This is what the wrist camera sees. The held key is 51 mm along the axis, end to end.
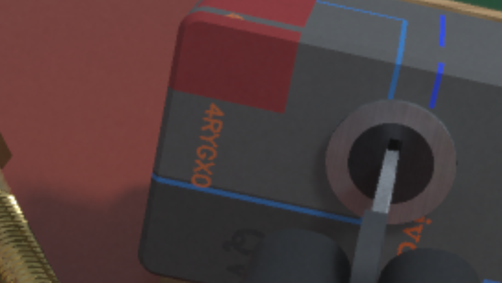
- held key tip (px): (390, 168)
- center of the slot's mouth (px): (390, 163)
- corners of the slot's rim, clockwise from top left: (389, 138), (403, 140), (392, 189), (378, 186)
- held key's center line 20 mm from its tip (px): (379, 217)
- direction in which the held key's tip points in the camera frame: [0.04, -0.17, 0.98]
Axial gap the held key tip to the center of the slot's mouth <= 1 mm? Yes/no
yes
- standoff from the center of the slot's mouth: 0.2 mm
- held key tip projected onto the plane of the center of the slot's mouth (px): (390, 168)
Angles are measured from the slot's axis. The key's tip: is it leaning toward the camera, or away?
away
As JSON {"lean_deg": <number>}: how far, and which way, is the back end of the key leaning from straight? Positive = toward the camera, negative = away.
{"lean_deg": 2}
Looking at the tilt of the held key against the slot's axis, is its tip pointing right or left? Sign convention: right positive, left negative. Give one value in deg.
2
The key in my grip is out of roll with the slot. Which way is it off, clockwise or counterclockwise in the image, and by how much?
Counterclockwise, by 4°.
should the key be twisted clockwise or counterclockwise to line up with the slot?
clockwise
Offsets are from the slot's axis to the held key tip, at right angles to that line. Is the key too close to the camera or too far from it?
Too far
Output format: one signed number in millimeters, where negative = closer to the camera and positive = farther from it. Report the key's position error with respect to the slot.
0.8
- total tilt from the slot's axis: 3°
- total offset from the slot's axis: 0.8 mm
